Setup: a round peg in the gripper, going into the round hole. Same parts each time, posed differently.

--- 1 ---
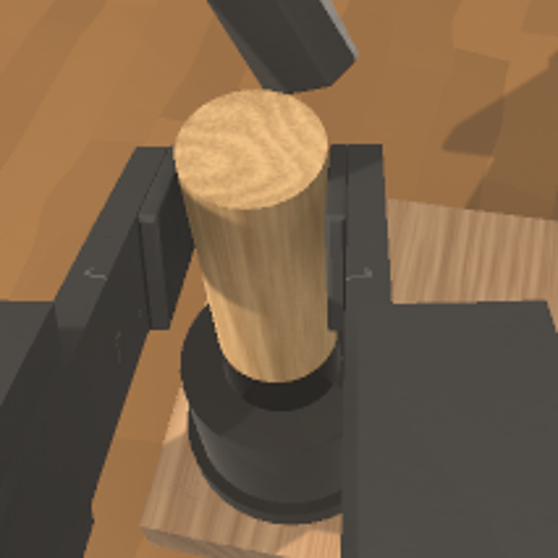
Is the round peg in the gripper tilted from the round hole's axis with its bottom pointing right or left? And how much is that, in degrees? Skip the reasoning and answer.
0°
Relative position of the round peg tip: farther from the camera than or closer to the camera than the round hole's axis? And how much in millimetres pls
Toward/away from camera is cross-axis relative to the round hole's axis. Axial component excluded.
0.0 mm
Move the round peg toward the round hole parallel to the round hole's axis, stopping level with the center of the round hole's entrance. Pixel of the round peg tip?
[282, 358]

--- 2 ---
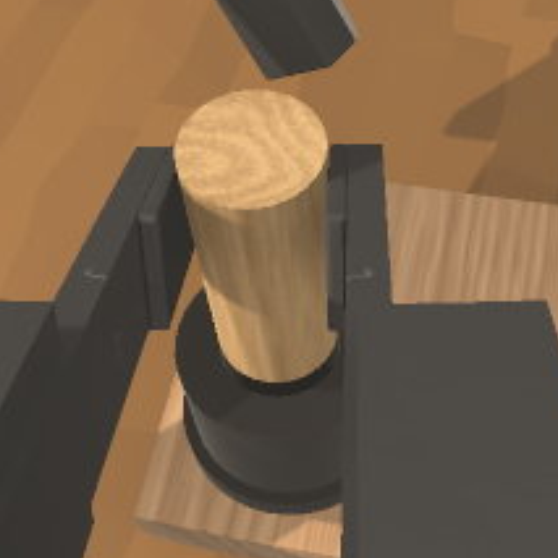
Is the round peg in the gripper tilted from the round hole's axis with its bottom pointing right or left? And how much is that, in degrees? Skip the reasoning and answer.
0°
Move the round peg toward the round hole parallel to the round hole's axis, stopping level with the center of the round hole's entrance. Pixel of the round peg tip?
[279, 341]

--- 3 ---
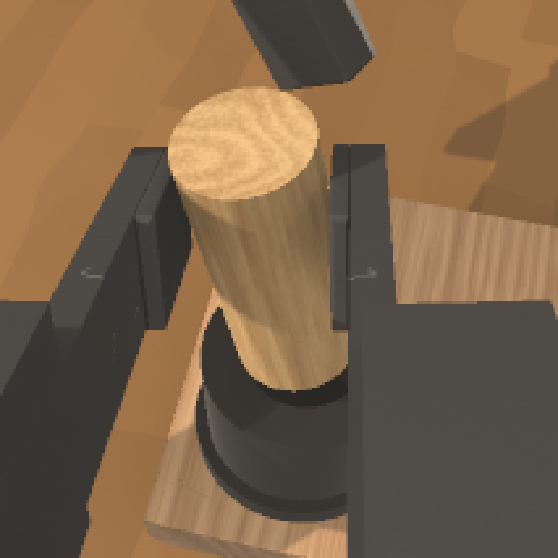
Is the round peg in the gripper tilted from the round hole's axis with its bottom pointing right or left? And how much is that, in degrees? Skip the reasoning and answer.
Right, 10°
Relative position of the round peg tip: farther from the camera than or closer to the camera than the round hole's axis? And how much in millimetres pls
Closer, 1.4 mm
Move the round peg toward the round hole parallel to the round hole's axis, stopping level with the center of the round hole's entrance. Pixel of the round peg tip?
[296, 362]

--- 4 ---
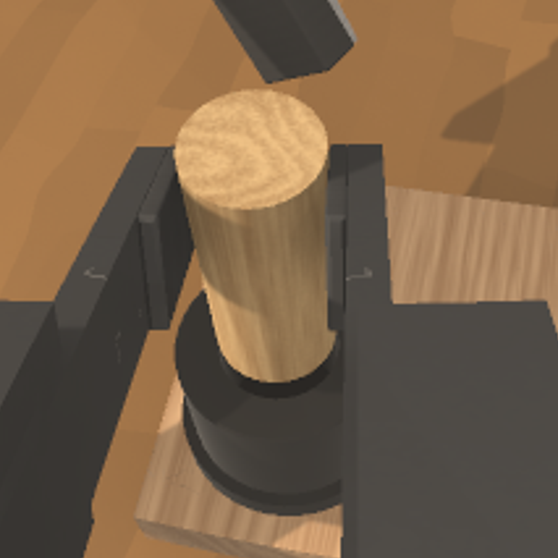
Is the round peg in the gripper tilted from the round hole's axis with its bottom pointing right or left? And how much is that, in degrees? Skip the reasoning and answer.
0°
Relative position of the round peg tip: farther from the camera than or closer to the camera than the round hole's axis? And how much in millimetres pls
Closer, 0.2 mm
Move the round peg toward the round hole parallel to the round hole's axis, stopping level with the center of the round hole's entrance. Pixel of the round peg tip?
[279, 345]

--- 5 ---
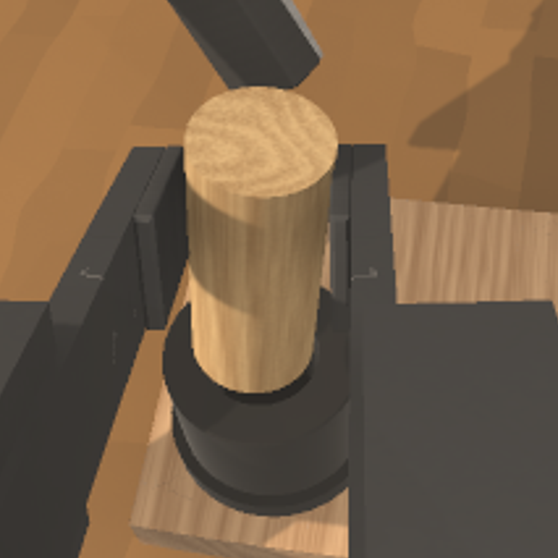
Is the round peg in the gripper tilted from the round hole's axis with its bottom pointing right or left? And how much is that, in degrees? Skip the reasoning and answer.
Left, 7°
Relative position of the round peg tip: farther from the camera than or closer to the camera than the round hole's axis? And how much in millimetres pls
Closer, 4.4 mm
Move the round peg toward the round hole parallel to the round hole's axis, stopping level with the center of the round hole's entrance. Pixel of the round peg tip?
[261, 380]

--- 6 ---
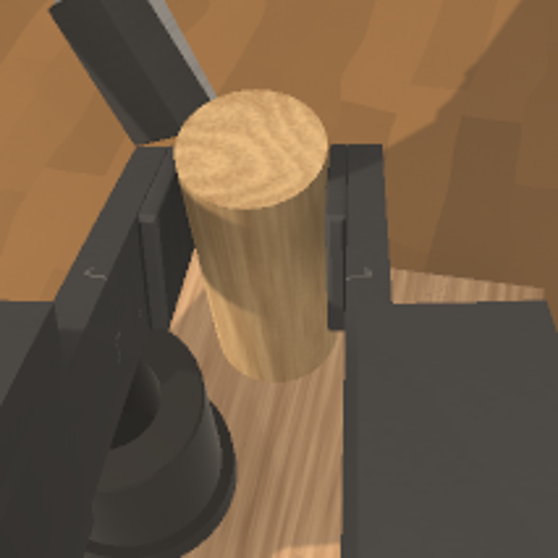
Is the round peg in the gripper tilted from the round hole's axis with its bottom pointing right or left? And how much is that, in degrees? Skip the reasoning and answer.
Right, 1°
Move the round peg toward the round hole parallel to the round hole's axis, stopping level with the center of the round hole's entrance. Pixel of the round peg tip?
[282, 366]

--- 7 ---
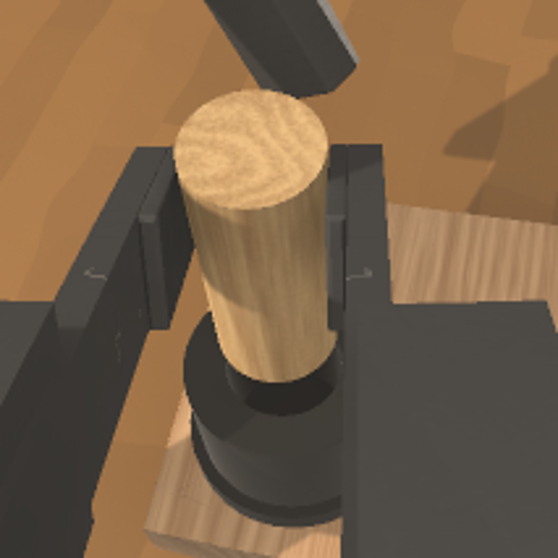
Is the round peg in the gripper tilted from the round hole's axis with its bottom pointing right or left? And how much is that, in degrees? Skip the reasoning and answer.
0°
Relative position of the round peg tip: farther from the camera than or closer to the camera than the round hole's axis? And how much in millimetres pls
Closer, 0.1 mm
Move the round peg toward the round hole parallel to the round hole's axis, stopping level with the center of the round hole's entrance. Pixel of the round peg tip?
[283, 363]
